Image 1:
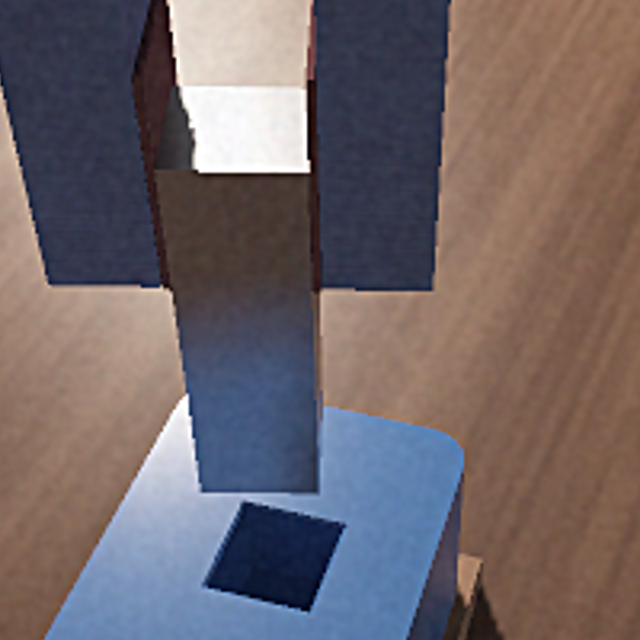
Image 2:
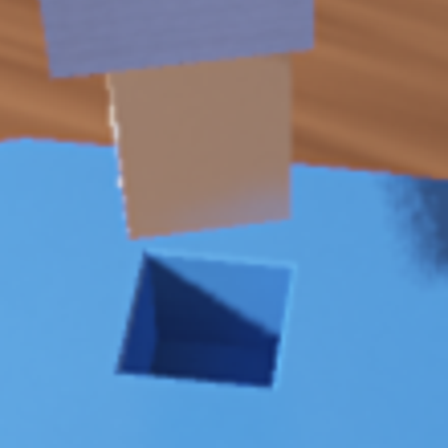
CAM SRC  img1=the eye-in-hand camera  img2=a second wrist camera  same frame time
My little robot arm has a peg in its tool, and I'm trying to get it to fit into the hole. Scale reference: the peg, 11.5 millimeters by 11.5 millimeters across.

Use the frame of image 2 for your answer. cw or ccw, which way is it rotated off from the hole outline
ccw

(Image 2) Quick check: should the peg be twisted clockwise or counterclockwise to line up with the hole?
clockwise

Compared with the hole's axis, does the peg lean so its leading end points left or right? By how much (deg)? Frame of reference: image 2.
0.2° right

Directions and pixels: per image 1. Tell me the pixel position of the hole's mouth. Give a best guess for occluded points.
(276, 555)

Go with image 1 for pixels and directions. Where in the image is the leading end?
(263, 449)

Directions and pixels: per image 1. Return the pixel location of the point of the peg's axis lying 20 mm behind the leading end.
(251, 299)

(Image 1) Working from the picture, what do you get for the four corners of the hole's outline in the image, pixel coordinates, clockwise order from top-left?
(244, 503), (343, 526), (309, 610), (205, 585)

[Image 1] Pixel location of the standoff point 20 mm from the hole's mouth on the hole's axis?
(261, 433)

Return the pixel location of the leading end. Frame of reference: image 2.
(200, 170)

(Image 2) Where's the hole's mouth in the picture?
(208, 316)

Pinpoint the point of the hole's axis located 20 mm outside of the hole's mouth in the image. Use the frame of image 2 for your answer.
(199, 148)

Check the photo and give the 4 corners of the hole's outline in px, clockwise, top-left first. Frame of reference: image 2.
(148, 251), (292, 265), (272, 385), (120, 370)

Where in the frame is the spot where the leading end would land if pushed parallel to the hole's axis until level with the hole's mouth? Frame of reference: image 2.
(208, 316)

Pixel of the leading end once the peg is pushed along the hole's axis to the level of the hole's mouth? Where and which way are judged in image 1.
(276, 555)
